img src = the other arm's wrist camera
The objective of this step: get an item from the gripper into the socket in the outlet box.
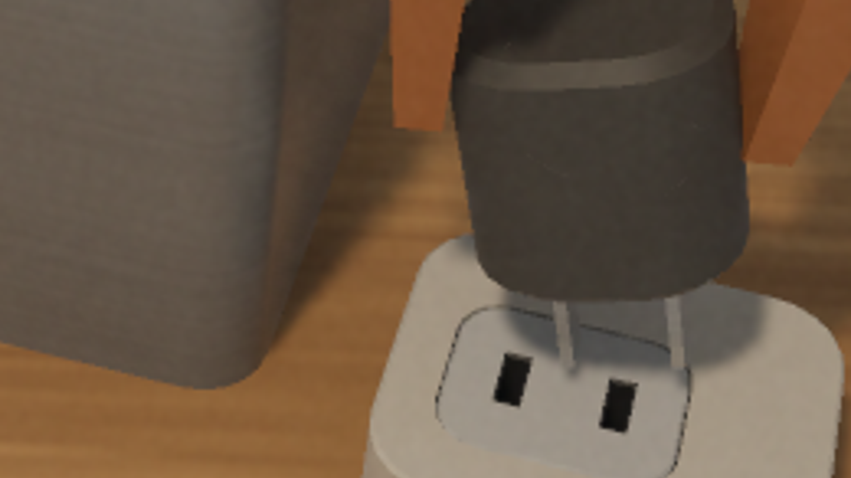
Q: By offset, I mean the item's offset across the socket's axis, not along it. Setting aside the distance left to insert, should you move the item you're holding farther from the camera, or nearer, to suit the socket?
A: Nearer

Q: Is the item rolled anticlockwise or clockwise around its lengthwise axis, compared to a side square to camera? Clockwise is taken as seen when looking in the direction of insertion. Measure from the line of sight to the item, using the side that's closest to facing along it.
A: clockwise

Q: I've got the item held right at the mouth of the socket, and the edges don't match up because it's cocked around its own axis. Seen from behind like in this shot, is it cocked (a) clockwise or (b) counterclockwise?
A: b

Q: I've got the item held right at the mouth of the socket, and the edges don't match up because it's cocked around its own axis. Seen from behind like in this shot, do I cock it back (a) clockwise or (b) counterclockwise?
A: a

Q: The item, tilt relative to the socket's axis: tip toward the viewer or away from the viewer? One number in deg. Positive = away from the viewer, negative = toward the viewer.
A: -7

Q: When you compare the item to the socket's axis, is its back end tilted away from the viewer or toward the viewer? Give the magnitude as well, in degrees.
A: away, 7°

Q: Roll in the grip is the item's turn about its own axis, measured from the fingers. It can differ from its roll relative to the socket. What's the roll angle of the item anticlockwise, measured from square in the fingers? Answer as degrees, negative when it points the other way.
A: -9

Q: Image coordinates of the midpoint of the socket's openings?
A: [565, 392]

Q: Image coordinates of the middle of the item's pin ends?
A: [626, 353]

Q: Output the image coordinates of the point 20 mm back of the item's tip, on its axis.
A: [609, 211]

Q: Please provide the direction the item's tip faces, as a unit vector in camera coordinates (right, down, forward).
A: [0.19, 0.80, 0.57]

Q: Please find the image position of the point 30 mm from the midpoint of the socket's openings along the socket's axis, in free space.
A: [610, 210]

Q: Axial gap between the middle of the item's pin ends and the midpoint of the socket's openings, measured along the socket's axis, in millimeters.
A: 4.9 mm

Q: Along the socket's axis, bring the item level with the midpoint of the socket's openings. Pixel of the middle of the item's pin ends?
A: [618, 380]

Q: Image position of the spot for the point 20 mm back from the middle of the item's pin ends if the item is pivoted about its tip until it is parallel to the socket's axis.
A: [659, 233]
